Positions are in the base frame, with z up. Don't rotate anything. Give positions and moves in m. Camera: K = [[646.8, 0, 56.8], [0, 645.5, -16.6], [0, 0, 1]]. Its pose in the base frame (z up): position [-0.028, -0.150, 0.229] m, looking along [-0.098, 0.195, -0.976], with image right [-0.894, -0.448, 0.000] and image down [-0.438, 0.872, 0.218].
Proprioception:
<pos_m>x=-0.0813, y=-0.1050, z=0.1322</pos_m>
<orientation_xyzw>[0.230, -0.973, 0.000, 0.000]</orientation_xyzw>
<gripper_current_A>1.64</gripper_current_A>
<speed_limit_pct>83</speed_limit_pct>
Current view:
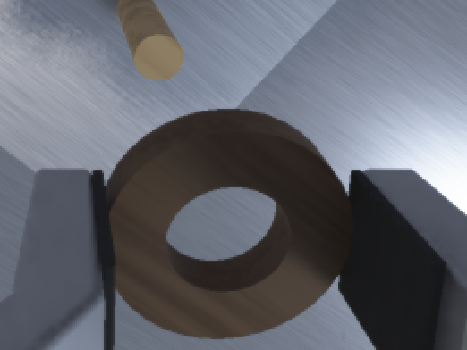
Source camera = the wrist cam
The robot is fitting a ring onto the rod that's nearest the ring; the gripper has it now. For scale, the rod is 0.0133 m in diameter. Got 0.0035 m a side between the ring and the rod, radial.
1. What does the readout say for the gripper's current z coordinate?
0.1322
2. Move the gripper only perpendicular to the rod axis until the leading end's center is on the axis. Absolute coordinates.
x=-0.0792, y=-0.1094, z=0.1322
